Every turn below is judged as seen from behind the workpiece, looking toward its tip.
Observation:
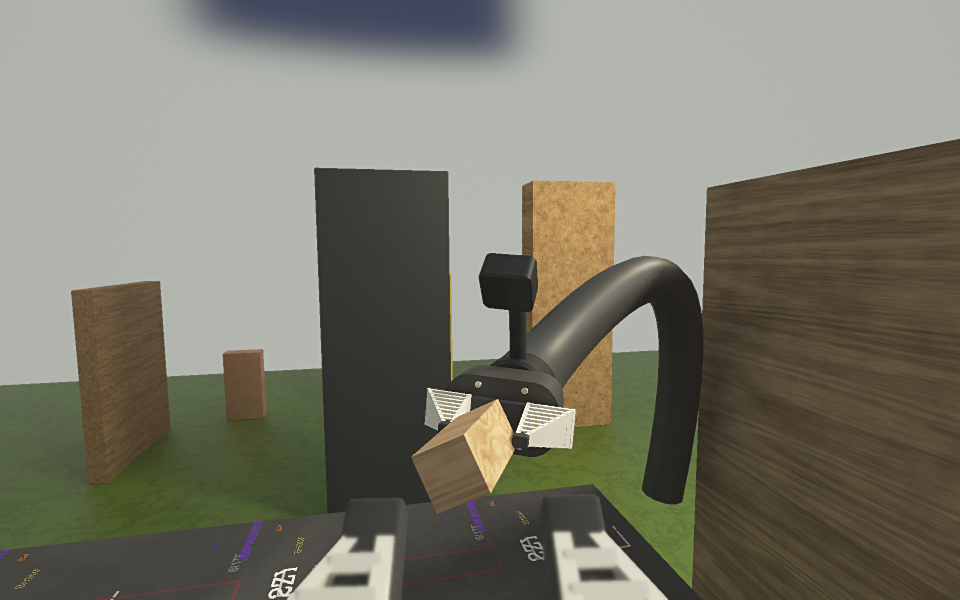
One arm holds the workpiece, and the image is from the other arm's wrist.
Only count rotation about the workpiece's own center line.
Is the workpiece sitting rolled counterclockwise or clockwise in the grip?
clockwise
